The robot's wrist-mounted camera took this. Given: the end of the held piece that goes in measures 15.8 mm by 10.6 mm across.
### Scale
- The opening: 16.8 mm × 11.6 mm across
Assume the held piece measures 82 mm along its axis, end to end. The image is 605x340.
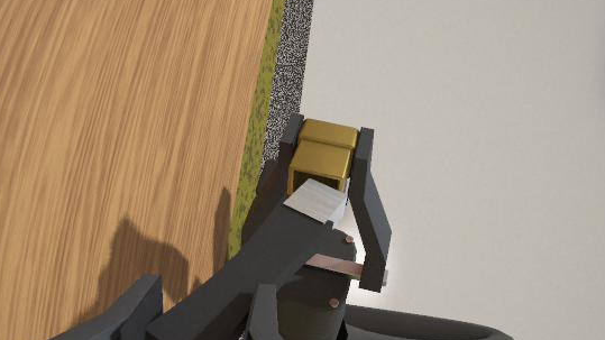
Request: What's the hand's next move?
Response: Tilt the held piece's back end 18 degrees to the right and 7 degrees away from the viewer, pivoting on its leading end. Move the held piece 5.4 mm to the left and 1.2 mm away from the viewer. Then slide it straight in.
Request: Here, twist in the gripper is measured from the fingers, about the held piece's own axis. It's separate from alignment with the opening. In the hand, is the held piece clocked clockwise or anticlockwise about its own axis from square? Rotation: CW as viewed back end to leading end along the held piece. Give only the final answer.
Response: Clockwise
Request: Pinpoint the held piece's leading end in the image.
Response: (326, 197)
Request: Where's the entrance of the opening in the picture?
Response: (314, 187)
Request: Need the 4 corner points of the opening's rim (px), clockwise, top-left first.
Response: (293, 171), (338, 181), (334, 202), (291, 192)
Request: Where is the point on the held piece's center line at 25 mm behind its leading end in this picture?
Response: (290, 235)
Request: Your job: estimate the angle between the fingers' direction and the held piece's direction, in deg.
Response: 37
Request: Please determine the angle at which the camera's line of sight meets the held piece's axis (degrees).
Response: 43
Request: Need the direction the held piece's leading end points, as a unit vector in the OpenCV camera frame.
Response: [0.54, -0.48, 0.69]
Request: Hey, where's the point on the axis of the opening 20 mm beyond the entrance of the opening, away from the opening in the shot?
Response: (301, 227)
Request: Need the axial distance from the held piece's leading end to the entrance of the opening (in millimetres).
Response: 4.1
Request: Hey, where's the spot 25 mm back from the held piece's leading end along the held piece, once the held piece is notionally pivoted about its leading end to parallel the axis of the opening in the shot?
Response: (310, 251)
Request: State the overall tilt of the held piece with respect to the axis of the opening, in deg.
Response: 19
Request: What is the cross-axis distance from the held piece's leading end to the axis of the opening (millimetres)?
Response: 5.5
